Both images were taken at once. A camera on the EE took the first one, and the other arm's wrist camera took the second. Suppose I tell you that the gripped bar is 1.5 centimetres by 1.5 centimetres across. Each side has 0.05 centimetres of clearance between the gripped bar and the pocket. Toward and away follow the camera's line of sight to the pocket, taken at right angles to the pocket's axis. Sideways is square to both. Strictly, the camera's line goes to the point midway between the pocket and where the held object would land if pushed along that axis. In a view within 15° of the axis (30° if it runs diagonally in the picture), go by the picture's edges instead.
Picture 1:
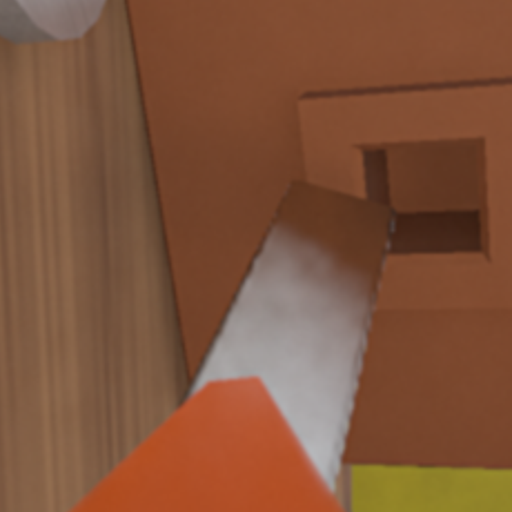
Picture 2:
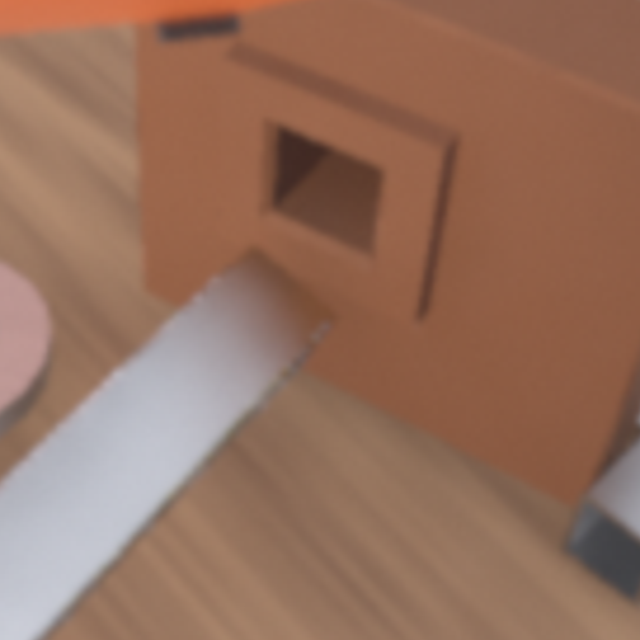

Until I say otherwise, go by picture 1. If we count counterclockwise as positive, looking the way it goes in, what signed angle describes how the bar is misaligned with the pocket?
-21°
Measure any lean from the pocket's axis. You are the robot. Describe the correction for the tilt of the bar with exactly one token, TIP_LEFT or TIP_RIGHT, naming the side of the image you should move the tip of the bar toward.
TIP_RIGHT
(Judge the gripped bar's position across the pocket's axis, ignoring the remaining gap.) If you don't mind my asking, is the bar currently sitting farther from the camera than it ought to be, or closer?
farther
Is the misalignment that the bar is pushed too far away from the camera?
Yes
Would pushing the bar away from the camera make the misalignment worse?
Yes
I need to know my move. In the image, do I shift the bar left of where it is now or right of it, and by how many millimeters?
Right of it, 9.0 mm
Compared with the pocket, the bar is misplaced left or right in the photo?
Left
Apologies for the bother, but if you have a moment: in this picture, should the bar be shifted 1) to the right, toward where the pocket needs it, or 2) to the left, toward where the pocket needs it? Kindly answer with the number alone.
1
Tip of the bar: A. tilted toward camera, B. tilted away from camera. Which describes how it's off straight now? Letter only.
B
